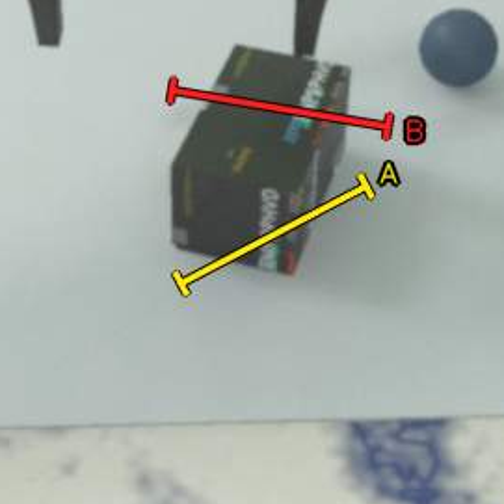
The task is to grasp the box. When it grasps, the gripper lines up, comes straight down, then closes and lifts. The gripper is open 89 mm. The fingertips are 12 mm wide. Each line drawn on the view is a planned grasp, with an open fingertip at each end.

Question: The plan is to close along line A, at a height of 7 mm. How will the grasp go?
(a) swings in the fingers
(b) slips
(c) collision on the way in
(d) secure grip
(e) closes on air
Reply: b
